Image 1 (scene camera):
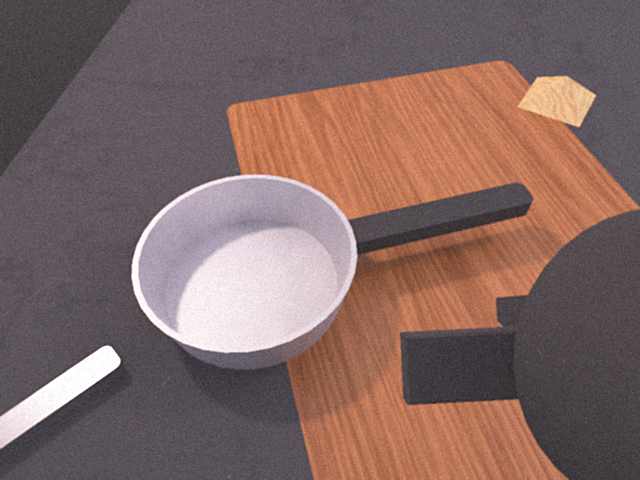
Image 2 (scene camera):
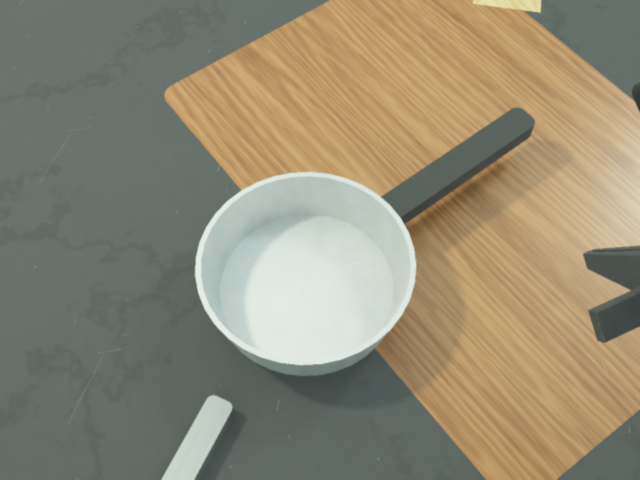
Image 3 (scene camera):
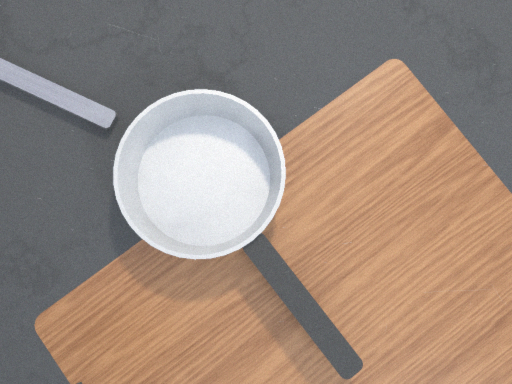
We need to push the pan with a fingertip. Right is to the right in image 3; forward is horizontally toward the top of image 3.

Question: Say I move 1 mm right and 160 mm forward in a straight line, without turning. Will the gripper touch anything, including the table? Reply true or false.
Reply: false
